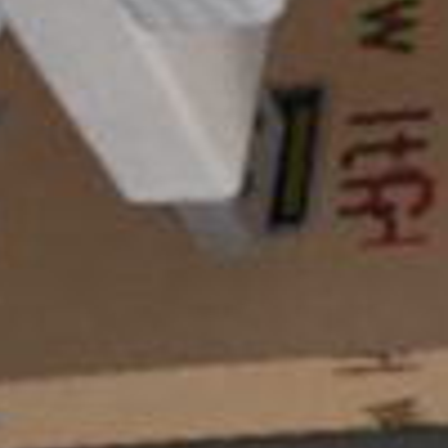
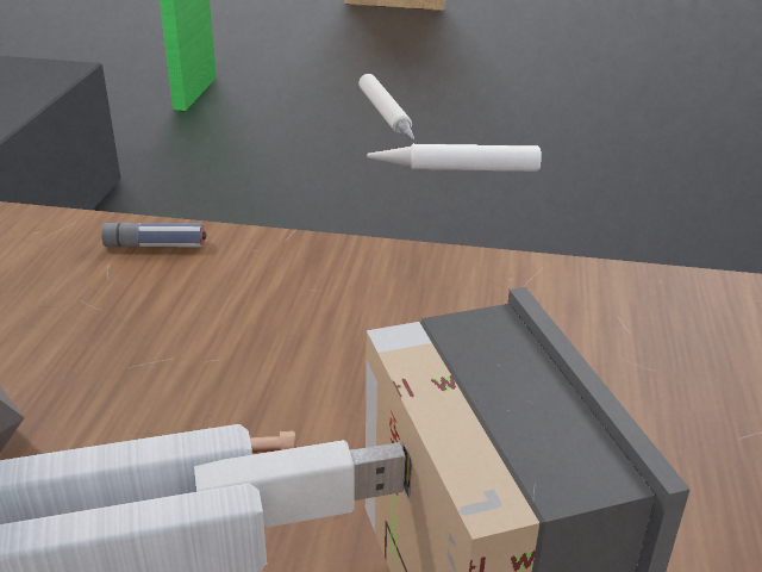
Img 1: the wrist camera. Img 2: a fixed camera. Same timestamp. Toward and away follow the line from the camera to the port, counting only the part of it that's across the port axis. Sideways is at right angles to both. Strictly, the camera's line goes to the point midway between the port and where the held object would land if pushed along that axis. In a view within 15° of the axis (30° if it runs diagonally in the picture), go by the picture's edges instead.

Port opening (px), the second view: x=406, y=471
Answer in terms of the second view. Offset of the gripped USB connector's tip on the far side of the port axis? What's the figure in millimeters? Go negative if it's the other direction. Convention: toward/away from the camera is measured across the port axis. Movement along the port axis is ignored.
-4.2
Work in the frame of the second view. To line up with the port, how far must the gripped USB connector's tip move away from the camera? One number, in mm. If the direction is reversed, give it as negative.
4.2
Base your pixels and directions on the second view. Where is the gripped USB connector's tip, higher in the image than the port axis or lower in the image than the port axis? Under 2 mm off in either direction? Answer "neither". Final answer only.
neither
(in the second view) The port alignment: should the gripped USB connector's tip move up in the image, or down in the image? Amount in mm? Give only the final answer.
1.2 mm down
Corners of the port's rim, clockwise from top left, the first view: x=262, y=91, x=323, y=85, x=306, y=225, x=243, y=230
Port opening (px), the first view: x=283, y=156
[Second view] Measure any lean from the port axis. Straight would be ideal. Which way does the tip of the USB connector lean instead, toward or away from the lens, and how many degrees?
Toward the lens, 2°
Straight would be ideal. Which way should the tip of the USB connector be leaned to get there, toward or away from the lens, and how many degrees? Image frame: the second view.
Away from the lens, 2°
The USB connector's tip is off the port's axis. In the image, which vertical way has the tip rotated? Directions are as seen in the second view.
Down
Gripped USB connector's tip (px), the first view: x=246, y=190
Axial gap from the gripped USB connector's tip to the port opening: 1.8 mm
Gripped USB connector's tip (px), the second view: x=402, y=467
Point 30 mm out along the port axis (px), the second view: x=278, y=499
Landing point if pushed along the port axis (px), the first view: x=253, y=201
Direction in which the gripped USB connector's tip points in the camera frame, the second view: [0.97, -0.12, 0.21]
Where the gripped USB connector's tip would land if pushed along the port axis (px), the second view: x=409, y=465
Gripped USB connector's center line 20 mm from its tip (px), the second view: x=315, y=482
